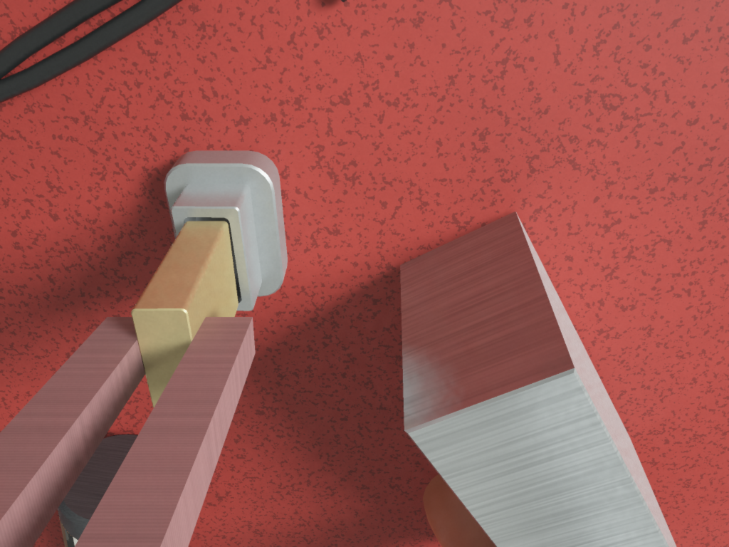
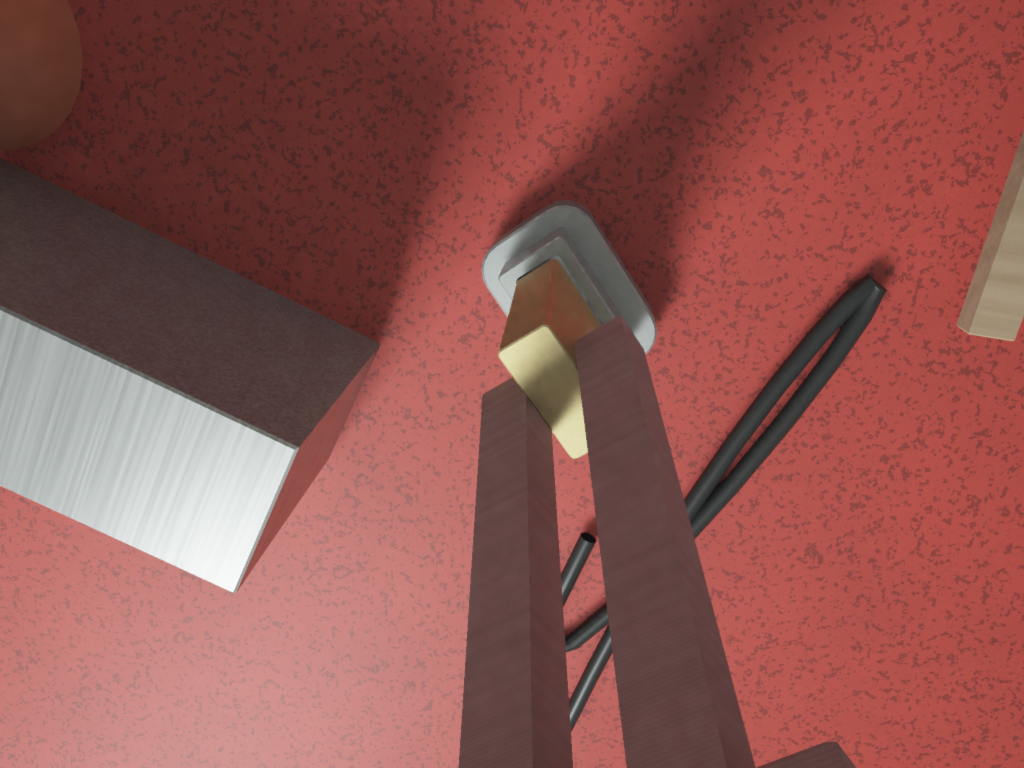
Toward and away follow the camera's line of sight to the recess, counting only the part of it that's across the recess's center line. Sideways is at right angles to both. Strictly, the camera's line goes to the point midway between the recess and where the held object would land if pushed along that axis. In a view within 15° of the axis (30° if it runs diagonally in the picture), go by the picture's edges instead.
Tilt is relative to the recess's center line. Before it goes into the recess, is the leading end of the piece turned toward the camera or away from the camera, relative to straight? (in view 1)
away
